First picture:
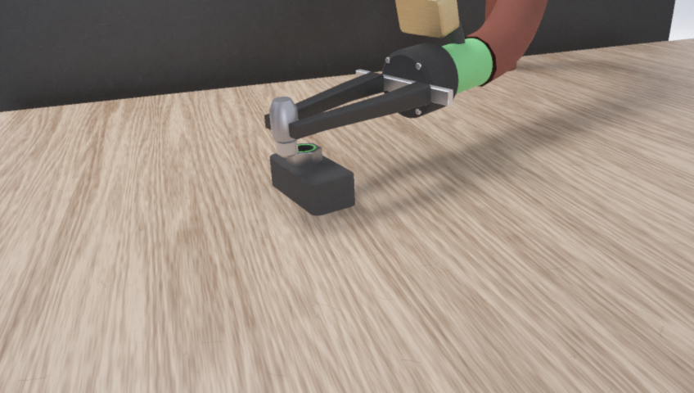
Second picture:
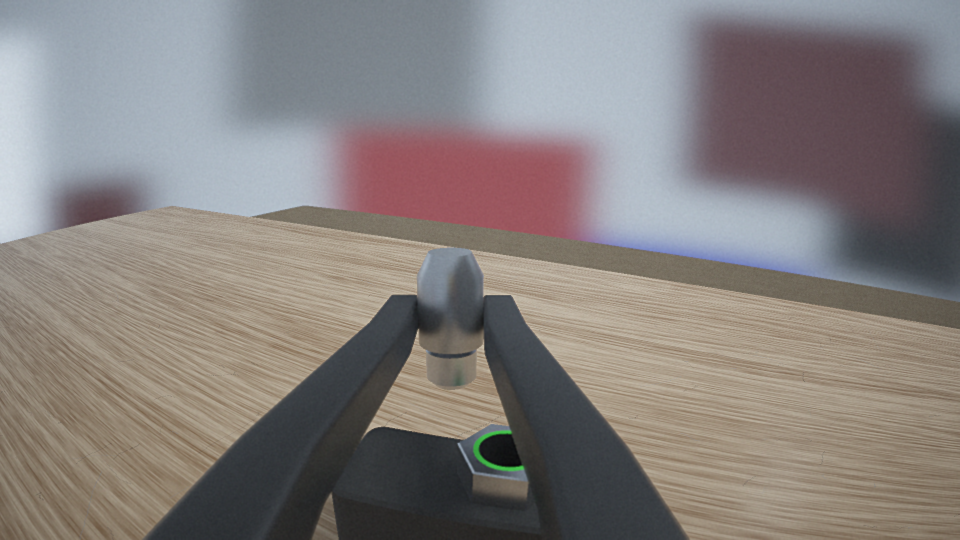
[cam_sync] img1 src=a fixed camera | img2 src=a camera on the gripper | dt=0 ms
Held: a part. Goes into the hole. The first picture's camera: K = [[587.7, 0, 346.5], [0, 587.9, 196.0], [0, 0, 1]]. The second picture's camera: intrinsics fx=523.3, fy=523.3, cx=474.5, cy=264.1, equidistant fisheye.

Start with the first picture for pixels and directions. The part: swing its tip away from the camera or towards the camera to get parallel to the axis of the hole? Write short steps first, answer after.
If it were straight, the part would be seen about 71° from end-on
It's seen about 68° from end-on
Its top leans 71 - 68 = 3° towards the camera, so its tip points away from the camera
Final answer: towards

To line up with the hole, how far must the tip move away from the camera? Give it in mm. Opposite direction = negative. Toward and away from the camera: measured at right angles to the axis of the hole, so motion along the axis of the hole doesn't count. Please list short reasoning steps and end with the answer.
The first picture: tip at (287, 154), hole at (303, 148)
The second picture: tip at (451, 382), hole at (508, 449)
Let g be the gap along the axis, d the offset away from the first picture's camera, and s the offset to the right in the first picture
s ≈ -12.4 mm
In the first picture it looks -4.0 mm out along the axis: 0.95 g + 0.32 d = -4.0
In the second picture it looks -19.6 mm across the axis (right is positive): 0.86 d - 0.51 s = -19.6
Solving: g = 5.9 mm, d = -30.1 mm
Final answer: 30.1

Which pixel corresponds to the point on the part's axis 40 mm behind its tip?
(282, 102)

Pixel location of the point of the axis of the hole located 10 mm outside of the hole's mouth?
(302, 135)

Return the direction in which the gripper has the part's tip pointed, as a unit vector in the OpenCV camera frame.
[0.05, 0.89, 0.45]

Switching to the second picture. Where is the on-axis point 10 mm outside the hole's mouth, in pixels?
(510, 419)

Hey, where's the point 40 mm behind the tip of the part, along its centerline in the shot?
(450, 259)

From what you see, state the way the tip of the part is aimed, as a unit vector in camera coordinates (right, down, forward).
[0.00, 0.97, 0.23]

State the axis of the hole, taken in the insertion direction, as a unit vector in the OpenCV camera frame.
[-0.04, 0.96, 0.27]

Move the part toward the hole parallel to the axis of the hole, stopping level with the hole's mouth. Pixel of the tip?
(451, 398)

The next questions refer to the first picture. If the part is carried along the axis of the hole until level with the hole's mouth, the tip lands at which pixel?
(288, 162)

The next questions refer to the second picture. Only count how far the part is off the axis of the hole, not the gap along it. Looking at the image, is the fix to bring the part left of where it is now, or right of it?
The fix is to bring it right.

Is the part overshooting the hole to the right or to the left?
left
